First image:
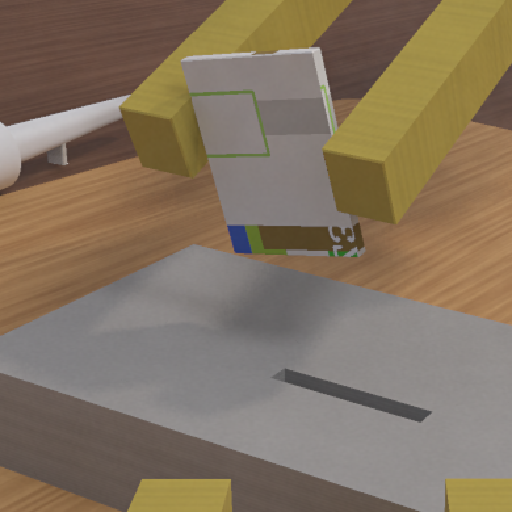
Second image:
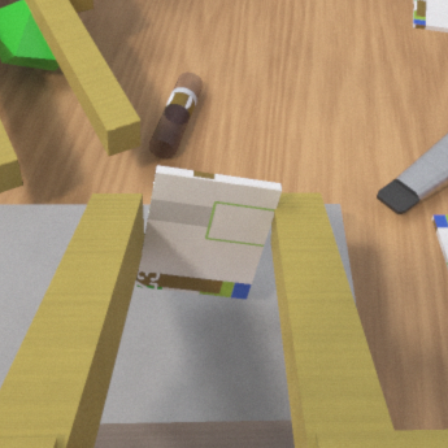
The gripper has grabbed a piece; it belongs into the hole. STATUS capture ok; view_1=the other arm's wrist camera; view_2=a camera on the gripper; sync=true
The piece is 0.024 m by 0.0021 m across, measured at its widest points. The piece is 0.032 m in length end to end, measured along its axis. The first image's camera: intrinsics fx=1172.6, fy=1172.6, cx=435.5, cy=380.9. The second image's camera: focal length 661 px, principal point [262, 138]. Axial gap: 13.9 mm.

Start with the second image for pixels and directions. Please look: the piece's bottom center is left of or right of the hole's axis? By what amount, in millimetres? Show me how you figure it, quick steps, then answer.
Bottom at [192, 290], hole at [122, 273]
Gap along the axis ≈ 13.9 mm
Pushed straight in, it lands at [194, 324]
Its miss has a component of 65.1 px right
Scale that way ≈ 4.28 px/mm
Offset = 65.1 / 4.28 = 15.2 mm
Answer: Right, 15.2 mm
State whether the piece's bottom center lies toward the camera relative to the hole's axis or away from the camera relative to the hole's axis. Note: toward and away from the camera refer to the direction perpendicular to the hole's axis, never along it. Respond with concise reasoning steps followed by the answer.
The second image: bottom at [192, 290], hole at [122, 273]
The first image: bottom at [298, 253], hole at [350, 394]
Let g be the gap along the axis, d the offset away from the second image's camera, and s the offset to the right in the second image
s ≈ 15.2 mm
In the second image it looks -6.8 mm out along the axis: 0.59 g + 0.81 d - 0.06 s = -6.8
In the first image it looks 22.4 mm out along the axis: 0.88 g - 0.45 d + 0.15 s = 22.4
Solving: g = 14.0 mm, d = -17.4 mm
Answer: Toward
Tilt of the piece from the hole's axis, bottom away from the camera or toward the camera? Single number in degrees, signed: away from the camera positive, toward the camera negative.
-5
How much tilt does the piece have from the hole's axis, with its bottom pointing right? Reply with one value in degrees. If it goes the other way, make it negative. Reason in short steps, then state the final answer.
Bottom at [192, 290]
30 mm back along its center line: [218, 185]
If it were straight, that would be at [185, 197]
The difference has a component of 34.8 px right
At about 5.33 px/mm, that's 34.8 / 5.33 = 6.5 mm
Its upper end leans asin(6.5 / 30) = 13° that way, so its bottom points left
Answer: -13
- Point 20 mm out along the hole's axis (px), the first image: [353, 270]
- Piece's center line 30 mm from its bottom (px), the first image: [251, 67]
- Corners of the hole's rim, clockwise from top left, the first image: [270, 377], [284, 368], [432, 411], [420, 422]
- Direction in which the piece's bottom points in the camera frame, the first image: [0.18, 0.86, 0.47]
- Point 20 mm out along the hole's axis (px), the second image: [112, 221]
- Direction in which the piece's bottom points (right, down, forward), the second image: [-0.23, 0.79, 0.56]
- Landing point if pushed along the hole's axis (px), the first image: [298, 332]
